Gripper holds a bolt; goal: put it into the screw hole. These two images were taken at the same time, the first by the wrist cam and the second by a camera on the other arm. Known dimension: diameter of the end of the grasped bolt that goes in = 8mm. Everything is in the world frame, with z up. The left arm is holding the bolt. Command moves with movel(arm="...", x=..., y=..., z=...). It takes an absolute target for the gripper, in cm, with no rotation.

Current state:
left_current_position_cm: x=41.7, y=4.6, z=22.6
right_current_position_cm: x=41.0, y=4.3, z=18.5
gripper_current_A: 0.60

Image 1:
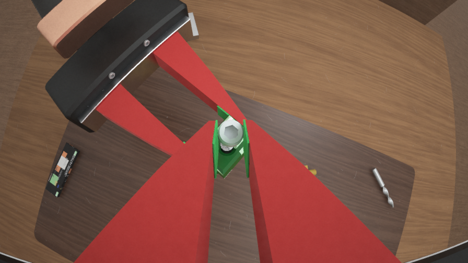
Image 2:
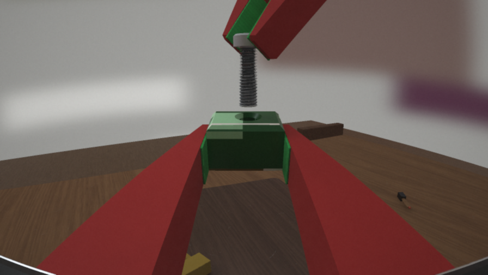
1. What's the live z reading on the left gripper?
22.6 cm
